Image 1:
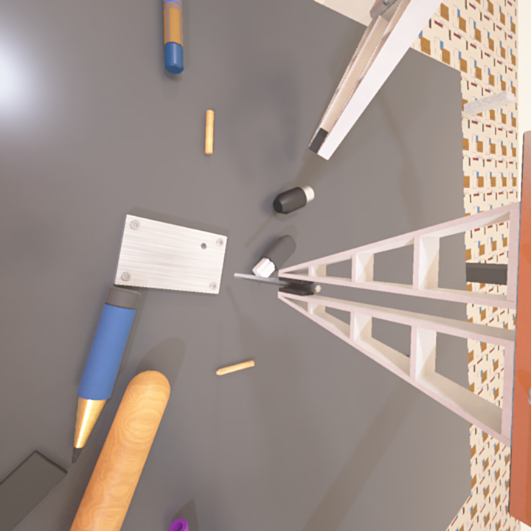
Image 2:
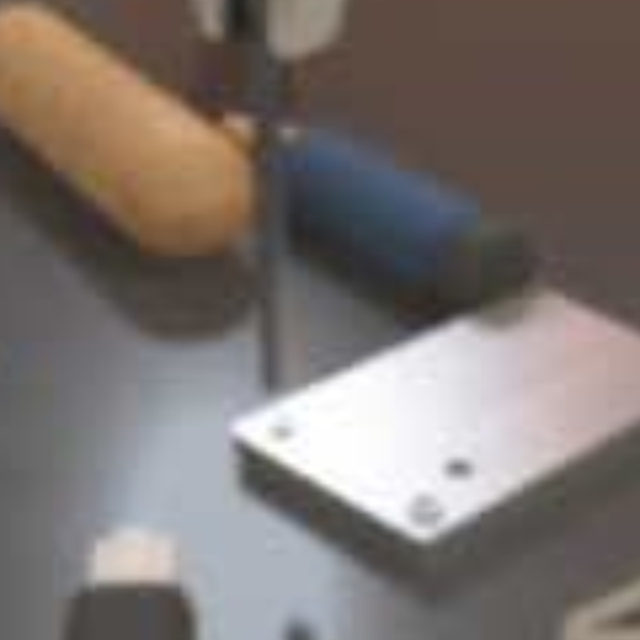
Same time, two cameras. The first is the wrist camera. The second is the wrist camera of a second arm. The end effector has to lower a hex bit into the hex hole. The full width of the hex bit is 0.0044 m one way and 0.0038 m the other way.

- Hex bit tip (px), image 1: [236, 275]
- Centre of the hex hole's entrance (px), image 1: [204, 246]
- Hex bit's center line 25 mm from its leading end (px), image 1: [255, 278]
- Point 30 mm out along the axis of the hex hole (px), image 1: [223, 246]
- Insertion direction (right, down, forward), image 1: [-0.59, -0.03, 0.81]
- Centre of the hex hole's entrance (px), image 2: [457, 467]
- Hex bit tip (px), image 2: [276, 387]
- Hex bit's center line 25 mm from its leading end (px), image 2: [270, 240]
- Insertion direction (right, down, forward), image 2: [-0.03, 0.74, 0.67]
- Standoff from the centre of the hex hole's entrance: 16.2 mm
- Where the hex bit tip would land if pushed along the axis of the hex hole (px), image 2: [280, 474]
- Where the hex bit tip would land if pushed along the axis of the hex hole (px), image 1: [225, 273]
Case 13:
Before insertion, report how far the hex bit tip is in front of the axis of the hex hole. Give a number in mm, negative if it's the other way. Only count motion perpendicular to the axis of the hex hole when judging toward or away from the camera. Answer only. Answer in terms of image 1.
-20.2
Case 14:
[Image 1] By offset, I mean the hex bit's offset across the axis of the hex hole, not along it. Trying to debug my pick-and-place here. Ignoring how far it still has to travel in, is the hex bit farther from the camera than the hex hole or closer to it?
Farther
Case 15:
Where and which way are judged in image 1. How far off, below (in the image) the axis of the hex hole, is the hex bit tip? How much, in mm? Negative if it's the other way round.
19.5
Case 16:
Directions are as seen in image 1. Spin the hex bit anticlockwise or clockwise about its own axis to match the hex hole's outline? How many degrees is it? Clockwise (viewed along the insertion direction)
Can't tell exactly from this view: probably between 46° clockwise and 4° clockwise. I'd look again from closer, or from another side.
